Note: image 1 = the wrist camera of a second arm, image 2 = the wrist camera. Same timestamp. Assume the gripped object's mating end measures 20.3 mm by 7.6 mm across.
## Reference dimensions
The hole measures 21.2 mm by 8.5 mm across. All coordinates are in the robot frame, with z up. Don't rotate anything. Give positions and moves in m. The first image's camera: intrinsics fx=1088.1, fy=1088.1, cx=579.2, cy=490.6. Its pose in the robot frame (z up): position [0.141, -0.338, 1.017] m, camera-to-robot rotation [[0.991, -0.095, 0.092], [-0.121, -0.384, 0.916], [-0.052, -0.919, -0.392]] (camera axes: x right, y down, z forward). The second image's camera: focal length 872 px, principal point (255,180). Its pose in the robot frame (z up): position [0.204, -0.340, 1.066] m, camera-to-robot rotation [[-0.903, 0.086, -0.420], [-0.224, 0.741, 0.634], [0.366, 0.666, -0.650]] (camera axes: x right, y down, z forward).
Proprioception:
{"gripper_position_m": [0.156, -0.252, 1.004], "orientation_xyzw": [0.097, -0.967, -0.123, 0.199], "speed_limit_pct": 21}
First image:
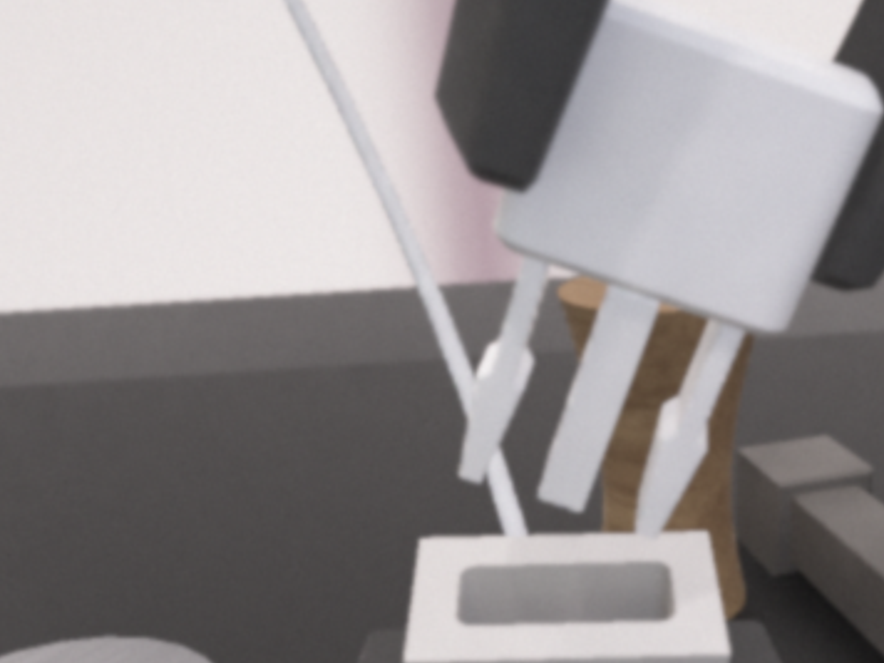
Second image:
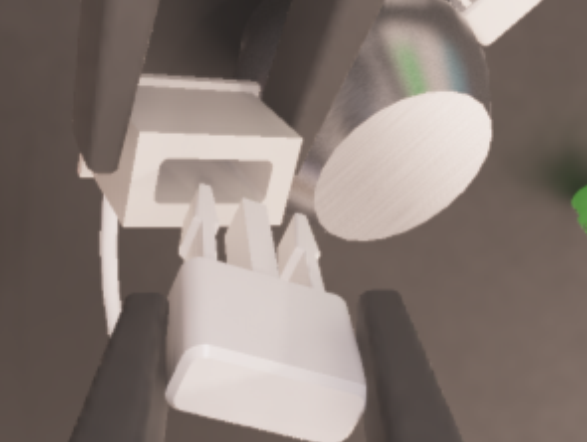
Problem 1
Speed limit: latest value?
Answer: 21%

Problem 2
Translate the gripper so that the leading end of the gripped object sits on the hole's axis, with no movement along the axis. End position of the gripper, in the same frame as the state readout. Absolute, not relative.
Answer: [0.156, -0.252, 1.004]
